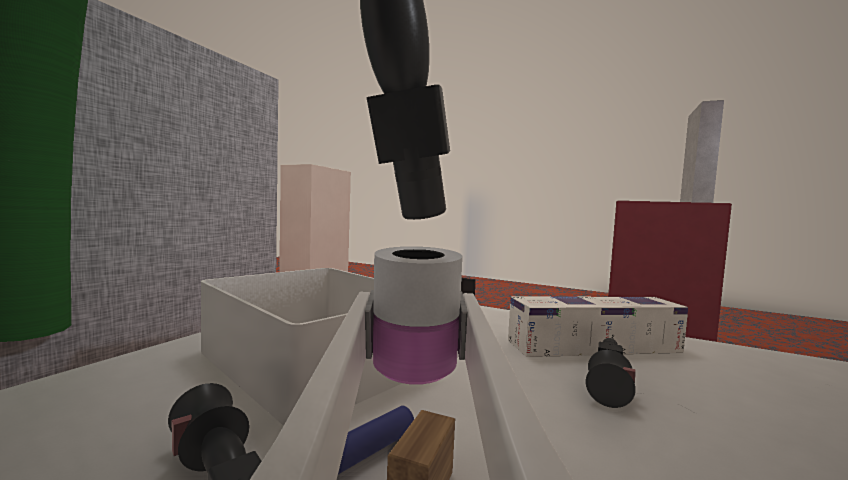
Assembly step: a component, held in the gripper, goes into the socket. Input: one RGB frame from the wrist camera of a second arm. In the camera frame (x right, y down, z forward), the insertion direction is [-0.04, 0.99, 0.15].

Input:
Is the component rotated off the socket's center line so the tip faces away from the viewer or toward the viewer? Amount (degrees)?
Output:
away, 8°
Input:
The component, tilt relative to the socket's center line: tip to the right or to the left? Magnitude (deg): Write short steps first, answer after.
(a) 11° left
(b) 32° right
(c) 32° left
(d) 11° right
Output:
Tip at x=424, y=213
50 mm back along its center line: x=394, y=25
If it were straight, that would be at x=431, y=32
The difference has a component of 35.3 px to the left
At about 3.77 px/mm, that's 35.3 / 3.77 = 9.4 mm
Its rear end leans asin(9.4 / 50) = 11° that way, so its tip points to the right
Answer: d
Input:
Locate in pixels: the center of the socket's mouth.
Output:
x=418, y=253
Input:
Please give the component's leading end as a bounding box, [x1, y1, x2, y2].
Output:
[403, 208, 445, 219]
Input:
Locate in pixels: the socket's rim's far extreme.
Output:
x=418, y=249
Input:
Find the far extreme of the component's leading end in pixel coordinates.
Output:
x=424, y=209
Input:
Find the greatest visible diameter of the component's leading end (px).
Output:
42 px
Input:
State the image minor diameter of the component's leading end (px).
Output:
9 px
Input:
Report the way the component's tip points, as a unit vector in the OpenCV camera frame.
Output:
[0.15, 0.95, 0.29]
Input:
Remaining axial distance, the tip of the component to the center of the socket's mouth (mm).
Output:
12.1 mm
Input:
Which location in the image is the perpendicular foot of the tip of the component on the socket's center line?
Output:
x=419, y=213
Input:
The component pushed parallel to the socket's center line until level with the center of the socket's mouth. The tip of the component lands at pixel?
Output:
x=423, y=254
